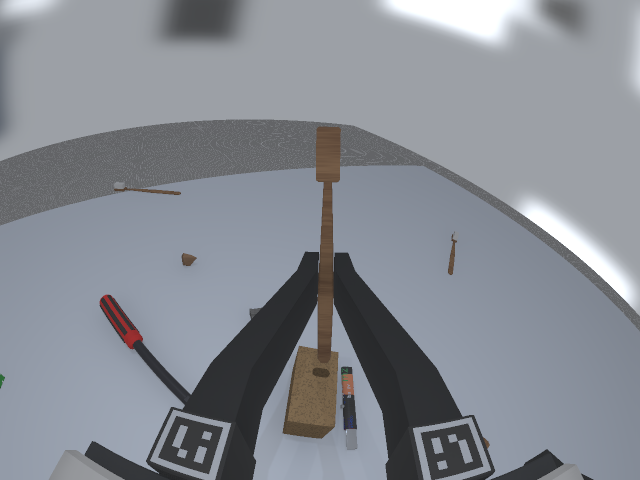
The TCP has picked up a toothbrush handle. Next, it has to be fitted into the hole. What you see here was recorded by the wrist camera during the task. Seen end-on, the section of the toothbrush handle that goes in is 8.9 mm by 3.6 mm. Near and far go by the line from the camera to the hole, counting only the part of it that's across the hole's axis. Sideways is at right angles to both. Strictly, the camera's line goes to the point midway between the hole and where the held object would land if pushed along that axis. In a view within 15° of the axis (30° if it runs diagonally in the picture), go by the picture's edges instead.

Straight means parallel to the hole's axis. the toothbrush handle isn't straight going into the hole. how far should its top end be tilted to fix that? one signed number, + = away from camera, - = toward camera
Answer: -9°
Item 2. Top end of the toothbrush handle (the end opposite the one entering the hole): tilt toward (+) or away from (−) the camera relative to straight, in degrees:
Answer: -9°
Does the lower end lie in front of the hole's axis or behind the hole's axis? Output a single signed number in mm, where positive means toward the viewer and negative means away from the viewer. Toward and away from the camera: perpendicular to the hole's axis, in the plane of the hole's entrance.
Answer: -5.7
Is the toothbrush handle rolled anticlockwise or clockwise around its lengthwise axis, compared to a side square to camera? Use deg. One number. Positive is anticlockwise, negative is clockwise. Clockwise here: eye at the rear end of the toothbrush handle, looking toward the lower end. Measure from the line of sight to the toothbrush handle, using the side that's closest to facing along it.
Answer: 0
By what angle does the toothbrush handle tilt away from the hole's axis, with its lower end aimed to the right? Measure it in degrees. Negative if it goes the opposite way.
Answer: 15
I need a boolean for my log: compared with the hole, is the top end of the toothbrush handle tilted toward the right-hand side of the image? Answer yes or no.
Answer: no
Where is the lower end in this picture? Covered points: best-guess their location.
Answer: (323, 361)
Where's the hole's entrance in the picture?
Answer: (321, 372)
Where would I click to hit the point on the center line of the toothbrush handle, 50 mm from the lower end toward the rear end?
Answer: (325, 304)
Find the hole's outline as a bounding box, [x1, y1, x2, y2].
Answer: [312, 367, 329, 377]
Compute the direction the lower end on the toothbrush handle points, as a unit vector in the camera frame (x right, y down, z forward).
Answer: [-0.01, 0.93, 0.37]
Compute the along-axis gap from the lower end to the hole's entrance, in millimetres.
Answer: 5.7 mm
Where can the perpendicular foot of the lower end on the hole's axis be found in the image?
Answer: (322, 369)
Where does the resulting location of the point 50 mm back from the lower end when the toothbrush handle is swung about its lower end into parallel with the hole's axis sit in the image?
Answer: (342, 319)
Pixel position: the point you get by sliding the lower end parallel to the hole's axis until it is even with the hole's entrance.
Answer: (322, 365)
